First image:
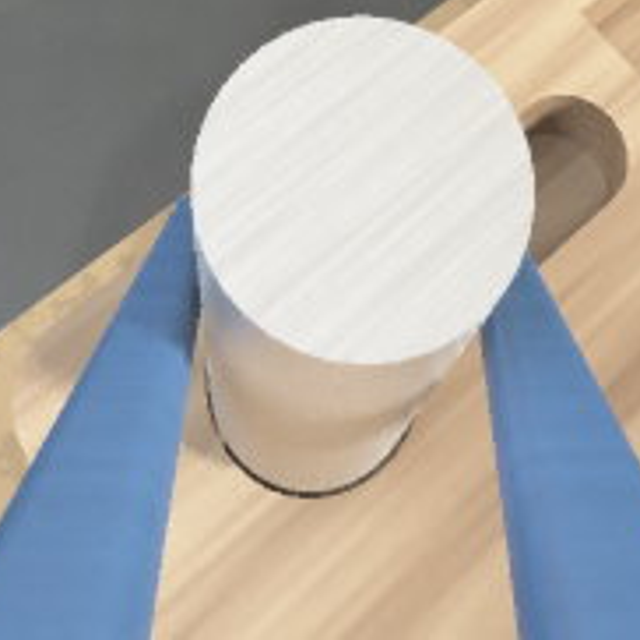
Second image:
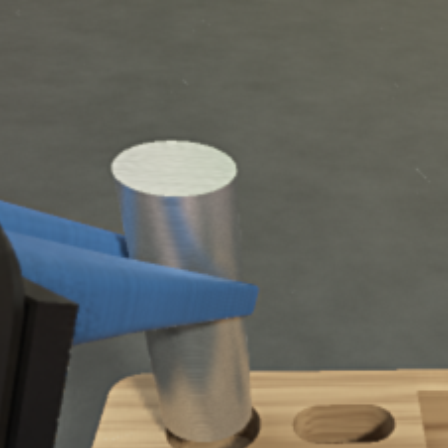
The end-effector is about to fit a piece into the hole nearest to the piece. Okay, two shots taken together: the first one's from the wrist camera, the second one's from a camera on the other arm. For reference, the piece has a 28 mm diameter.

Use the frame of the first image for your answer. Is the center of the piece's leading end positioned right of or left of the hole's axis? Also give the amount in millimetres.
Right, 0.1 mm
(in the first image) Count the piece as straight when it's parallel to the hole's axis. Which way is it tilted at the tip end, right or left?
left
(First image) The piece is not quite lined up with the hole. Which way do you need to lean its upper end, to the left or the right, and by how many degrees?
To the left, 4°
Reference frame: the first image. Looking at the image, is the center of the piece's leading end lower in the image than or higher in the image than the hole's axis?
Lower
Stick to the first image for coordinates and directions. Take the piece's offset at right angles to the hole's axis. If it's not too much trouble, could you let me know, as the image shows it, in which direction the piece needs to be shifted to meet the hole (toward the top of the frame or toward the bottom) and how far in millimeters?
Toward the top of the frame, 1.4 mm
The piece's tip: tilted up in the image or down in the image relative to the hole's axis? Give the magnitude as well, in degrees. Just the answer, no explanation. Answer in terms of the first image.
0°
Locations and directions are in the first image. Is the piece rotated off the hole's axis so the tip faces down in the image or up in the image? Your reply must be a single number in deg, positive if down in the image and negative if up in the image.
0
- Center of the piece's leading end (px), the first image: (314, 370)
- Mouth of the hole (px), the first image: (314, 371)
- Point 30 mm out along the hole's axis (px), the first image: (311, 321)
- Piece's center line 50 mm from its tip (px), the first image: (340, 269)
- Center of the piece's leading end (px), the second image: (207, 410)
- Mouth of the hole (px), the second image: (213, 426)
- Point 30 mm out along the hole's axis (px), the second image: (199, 351)
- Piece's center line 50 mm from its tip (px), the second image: (189, 272)
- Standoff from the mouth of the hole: 7.8 mm
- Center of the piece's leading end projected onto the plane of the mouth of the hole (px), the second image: (210, 428)
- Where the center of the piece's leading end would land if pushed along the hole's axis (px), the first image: (314, 382)
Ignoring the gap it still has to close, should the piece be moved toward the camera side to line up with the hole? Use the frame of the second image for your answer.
No
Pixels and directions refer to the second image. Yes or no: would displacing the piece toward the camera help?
No
